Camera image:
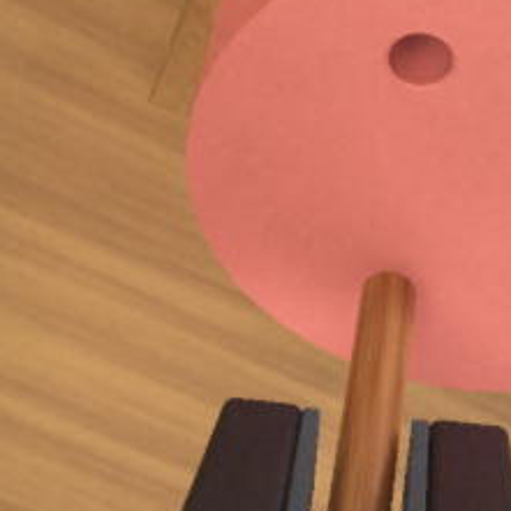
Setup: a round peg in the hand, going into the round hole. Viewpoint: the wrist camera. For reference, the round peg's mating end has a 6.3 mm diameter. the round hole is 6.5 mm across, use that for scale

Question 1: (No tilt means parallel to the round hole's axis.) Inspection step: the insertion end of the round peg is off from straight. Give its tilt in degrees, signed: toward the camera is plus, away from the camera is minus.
-7°
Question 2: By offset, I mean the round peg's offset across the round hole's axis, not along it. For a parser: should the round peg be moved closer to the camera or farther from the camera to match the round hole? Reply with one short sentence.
It should be moved closer to the camera.
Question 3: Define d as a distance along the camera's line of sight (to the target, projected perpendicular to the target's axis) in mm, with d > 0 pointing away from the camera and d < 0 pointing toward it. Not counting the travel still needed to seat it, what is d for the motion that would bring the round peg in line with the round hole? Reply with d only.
-32
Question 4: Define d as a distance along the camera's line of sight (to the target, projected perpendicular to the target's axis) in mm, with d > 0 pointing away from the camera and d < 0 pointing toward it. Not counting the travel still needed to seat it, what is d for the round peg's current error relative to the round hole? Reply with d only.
32
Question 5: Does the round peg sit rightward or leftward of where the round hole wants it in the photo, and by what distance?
Leftward, 1 mm
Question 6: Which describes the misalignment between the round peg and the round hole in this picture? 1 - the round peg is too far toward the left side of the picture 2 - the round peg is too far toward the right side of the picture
1
